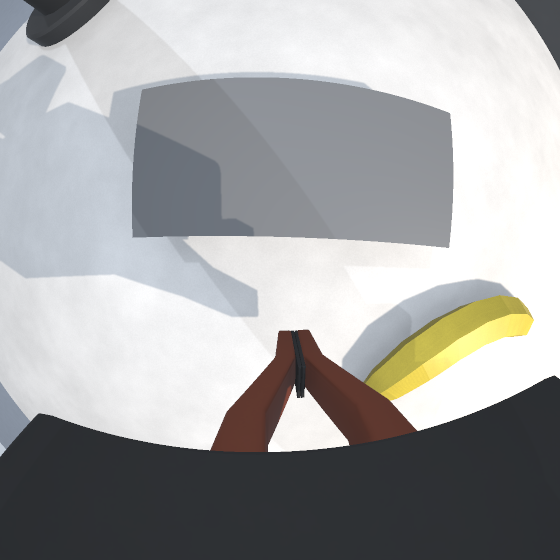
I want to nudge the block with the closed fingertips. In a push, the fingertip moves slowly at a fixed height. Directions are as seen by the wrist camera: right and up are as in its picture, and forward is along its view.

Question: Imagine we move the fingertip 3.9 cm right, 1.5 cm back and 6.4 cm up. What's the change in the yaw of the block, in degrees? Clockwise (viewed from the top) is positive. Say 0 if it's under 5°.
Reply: -21
